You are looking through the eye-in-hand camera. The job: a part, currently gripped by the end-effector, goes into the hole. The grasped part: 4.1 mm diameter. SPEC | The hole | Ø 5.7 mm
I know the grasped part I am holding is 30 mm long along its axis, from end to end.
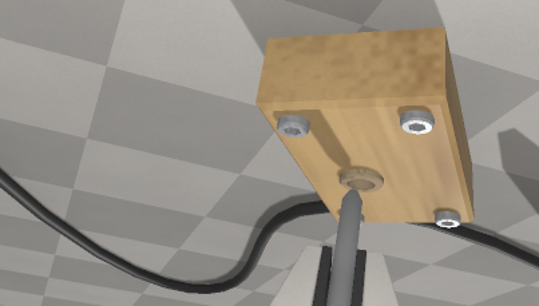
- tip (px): (353, 193)
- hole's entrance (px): (361, 184)
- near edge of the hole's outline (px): (361, 179)
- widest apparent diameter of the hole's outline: 28 px
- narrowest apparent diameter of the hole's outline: 11 px
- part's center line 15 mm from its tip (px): (346, 247)
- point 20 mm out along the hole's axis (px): (353, 289)
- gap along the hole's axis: 2.0 mm
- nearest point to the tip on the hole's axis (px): (360, 194)
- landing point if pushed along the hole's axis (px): (353, 184)
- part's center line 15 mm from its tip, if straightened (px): (346, 271)

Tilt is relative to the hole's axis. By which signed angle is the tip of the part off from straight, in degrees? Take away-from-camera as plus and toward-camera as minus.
+31°

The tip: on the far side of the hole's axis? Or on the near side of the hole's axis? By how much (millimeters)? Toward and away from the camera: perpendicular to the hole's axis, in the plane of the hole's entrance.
far side, 0.1 mm

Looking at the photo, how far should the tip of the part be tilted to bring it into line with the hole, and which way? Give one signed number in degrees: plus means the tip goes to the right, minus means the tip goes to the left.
-2°

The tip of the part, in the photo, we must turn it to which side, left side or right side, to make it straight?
left
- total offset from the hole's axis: 1.5 mm
